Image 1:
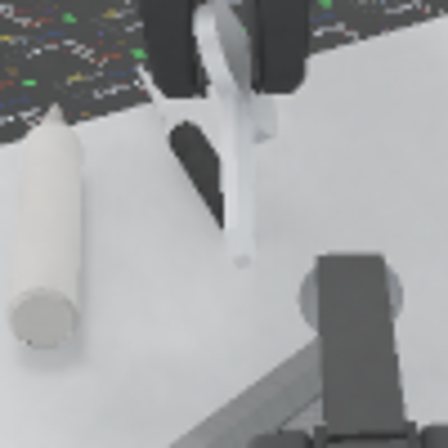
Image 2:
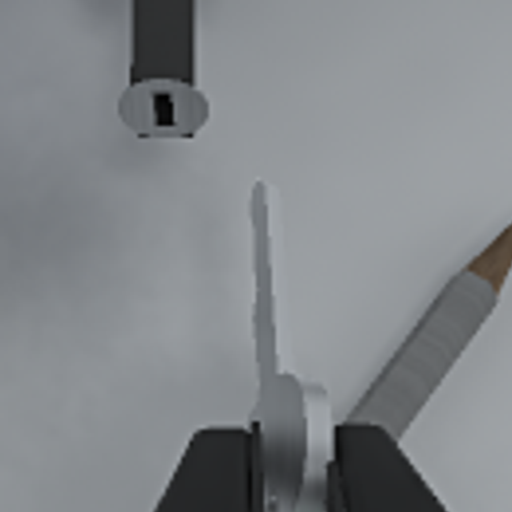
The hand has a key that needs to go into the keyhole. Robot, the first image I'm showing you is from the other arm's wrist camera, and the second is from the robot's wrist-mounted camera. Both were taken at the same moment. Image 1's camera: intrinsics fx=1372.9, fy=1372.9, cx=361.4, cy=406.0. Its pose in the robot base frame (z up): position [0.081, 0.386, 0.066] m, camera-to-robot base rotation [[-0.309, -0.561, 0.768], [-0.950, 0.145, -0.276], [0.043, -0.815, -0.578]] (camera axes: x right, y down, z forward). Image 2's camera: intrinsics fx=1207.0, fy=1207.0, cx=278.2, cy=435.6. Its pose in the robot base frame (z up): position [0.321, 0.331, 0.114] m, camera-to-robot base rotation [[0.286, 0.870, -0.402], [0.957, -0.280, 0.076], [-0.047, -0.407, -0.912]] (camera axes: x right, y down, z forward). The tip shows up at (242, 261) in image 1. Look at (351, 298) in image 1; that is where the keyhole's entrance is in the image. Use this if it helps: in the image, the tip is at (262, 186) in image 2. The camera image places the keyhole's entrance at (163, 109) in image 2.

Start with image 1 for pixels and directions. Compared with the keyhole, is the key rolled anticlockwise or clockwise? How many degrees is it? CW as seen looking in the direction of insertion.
23° clockwise

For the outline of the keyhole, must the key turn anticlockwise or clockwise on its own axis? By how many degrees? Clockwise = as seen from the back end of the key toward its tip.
23° anticlockwise

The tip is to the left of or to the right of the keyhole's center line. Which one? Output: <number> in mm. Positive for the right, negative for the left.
-13.0

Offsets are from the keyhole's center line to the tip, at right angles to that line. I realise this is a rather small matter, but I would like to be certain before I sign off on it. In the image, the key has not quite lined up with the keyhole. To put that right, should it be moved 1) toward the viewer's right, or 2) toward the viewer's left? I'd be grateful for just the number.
1

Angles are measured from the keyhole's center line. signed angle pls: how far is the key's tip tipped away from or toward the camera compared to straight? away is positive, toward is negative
+10°

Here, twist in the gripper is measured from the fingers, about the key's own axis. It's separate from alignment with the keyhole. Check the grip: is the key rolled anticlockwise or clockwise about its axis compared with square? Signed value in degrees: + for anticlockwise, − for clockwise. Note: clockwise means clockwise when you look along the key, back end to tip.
-23
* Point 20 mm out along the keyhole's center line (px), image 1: (343, 219)
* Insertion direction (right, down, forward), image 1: [0.05, 0.58, -0.82]
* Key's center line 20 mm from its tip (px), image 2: (269, 303)
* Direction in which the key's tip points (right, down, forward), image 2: [-0.05, -0.83, 0.55]
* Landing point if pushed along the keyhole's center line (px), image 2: (259, 113)
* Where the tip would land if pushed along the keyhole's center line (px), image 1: (240, 311)
